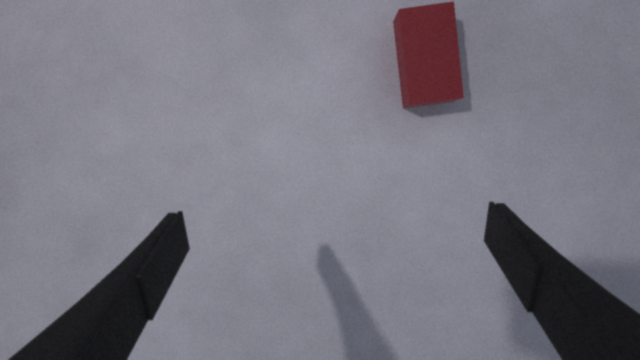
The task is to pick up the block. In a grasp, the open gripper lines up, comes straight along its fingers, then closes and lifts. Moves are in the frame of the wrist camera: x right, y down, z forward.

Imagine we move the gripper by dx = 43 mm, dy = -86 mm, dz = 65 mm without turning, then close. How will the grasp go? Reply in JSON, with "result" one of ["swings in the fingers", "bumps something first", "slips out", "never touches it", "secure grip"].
{"result": "secure grip"}
